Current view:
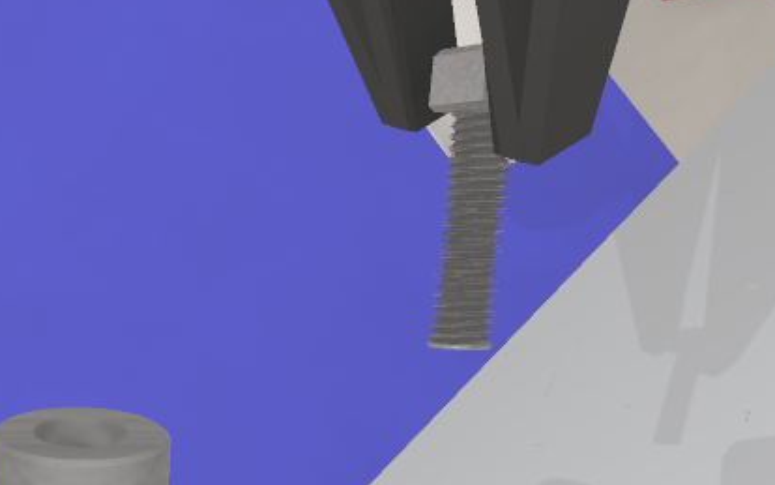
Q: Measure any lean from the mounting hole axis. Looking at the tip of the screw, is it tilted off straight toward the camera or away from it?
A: Toward

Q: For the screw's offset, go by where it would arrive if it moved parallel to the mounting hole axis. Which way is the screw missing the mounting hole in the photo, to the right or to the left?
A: It's missing it to the right.

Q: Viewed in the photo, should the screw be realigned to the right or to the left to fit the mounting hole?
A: Left

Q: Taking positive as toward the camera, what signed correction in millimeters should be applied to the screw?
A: +31.7 mm

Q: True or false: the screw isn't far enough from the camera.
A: False

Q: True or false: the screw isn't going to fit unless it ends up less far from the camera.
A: True
